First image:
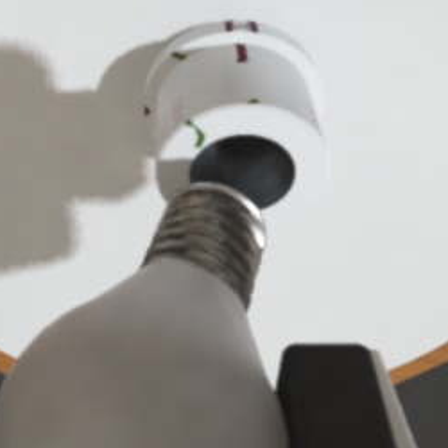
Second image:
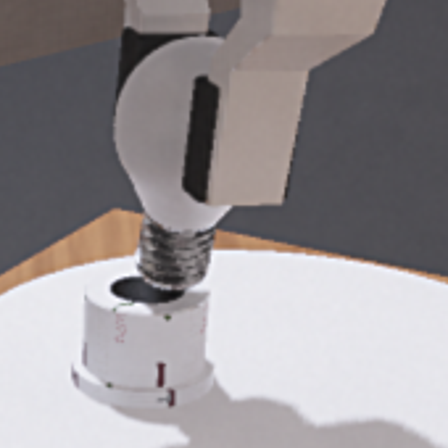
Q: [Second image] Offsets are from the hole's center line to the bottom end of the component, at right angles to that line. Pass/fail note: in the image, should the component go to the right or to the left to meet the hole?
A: To the left
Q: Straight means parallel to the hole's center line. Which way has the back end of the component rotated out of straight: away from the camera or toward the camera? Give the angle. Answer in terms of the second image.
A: Toward the camera, 17°
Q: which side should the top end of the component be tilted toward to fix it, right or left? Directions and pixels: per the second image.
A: left
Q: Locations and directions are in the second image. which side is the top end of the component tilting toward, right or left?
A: right
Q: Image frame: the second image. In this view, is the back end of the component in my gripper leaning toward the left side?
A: No
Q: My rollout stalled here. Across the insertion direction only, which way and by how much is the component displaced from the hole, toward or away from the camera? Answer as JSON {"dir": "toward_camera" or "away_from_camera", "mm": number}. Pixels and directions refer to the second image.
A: {"dir": "toward_camera", "mm": 2.3}
